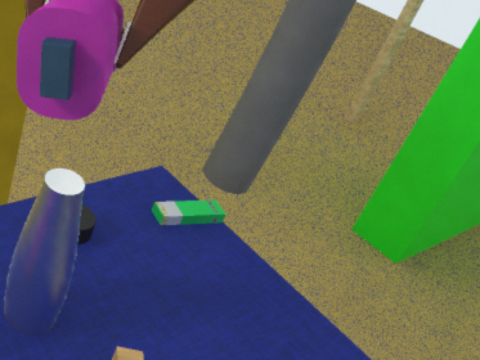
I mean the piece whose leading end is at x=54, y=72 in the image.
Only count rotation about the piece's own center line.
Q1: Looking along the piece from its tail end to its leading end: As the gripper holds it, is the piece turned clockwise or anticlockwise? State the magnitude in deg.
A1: Clockwise, 13°
